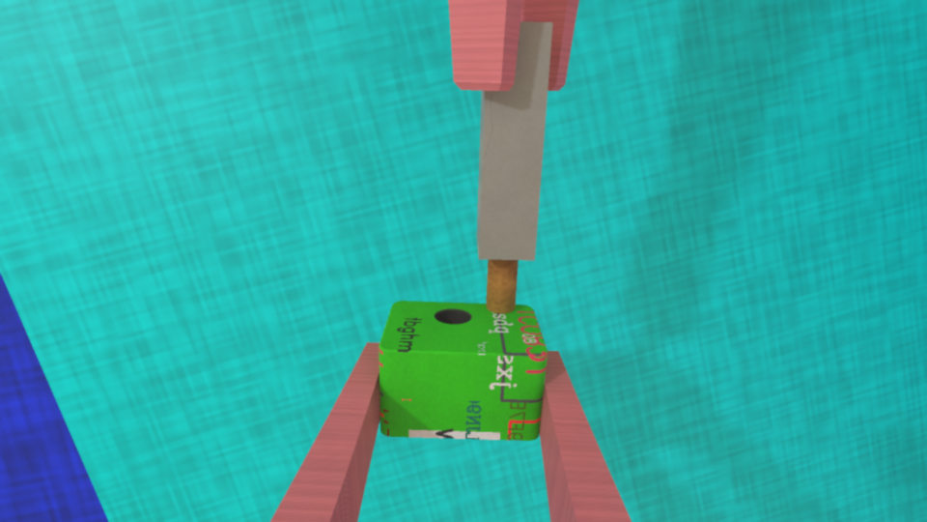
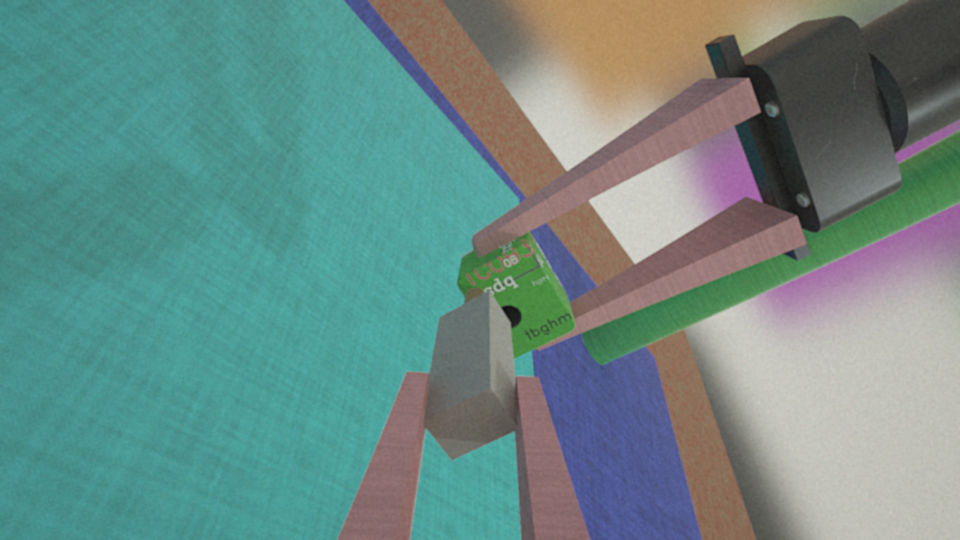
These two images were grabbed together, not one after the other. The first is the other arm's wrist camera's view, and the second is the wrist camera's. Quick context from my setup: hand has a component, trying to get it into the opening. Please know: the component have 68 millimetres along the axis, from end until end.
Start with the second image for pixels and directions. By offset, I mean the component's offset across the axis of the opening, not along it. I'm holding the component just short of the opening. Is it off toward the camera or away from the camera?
It's off toward the camera.
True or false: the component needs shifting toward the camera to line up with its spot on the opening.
False
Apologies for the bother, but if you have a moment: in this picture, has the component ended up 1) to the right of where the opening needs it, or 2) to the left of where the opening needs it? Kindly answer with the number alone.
2
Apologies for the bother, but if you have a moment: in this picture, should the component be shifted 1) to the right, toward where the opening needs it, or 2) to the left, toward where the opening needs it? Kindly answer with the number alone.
1
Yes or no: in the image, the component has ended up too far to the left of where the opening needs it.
Yes
